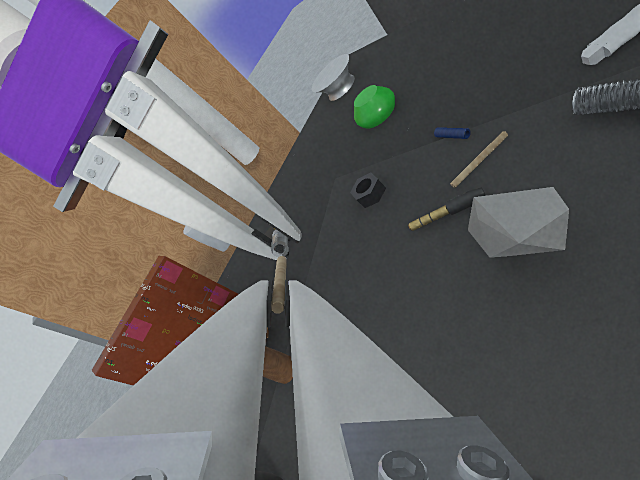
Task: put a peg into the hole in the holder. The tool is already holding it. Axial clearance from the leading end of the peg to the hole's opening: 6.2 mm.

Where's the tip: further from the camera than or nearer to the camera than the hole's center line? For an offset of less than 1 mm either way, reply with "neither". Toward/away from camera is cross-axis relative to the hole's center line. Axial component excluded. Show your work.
Tip at [281, 260], hole at [279, 249]
Gap along the axis ≈ 6.2 mm
Pushed straight in, it lands at [281, 255]
Its miss has a component of 6.5 px further from the camera
Scale that way ≈ 1.83 px/mm
Offset = 6.5 / 1.83 = 3.6 mm
=> Further
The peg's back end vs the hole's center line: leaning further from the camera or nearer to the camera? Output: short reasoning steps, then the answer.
If it were straight, the peg would be seen about 22° from end-on
It's seen about 20° from end-on
Its back end leans 22 - 20 = 2° nearer to the camera, so its tip points further from the camera
=> Nearer
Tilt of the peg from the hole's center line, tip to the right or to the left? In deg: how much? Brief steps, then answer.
Tip at [281, 260]
50 mm back along its center line: [277, 307]
If it were straight, that would be at [280, 312]
The difference has a component of 3.2 px to the left
At about 2.83 px/mm, that's 3.2 / 2.83 = 1.1 mm
Its back end leans asin(1.1 / 50) = 1° that way, so its tip points to the right
=> 1° right
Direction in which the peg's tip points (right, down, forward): [-0.08, -0.28, 0.96]
